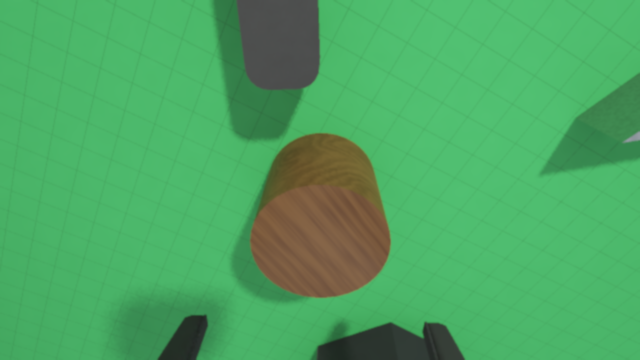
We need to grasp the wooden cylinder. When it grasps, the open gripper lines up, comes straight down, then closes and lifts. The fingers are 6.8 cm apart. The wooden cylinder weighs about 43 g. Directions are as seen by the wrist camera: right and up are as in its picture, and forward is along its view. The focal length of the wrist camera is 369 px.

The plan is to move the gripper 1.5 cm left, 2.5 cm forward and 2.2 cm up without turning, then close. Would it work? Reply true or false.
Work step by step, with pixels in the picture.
Open fingertips: [187, 238] and [365, 243]
Their height above the table: 2.6 cm
Way in: a finger hits the wooden cylinder at [372, 269].
Answer: false
